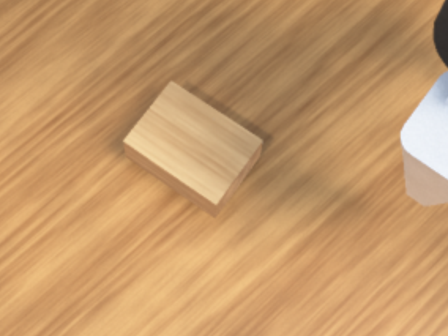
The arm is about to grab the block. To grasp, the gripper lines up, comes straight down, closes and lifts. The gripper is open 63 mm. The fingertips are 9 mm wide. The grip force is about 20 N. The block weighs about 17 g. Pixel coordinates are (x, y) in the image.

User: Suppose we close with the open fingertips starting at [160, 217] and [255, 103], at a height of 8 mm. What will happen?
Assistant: It's held firmly, and lifts cleanly.
